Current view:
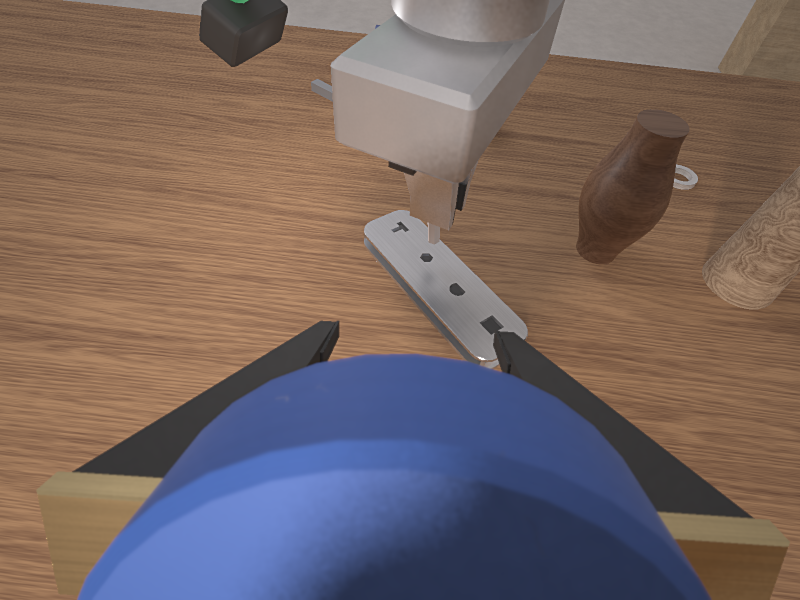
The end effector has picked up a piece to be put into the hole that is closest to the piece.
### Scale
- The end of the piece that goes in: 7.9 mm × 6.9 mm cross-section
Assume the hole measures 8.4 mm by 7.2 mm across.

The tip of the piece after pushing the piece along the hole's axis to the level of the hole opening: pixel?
(430, 258)
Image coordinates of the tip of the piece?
(433, 239)
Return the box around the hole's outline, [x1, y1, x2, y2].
[420, 253, 432, 261]
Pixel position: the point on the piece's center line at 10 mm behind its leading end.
(433, 228)
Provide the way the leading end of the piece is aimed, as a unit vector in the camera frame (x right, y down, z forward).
[0.04, 0.58, 0.81]
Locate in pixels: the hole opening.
(426, 257)
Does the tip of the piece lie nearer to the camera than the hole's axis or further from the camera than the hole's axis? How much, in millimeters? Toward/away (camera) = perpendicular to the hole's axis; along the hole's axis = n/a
nearer, 1 mm
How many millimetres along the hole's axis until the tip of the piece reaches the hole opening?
17 mm
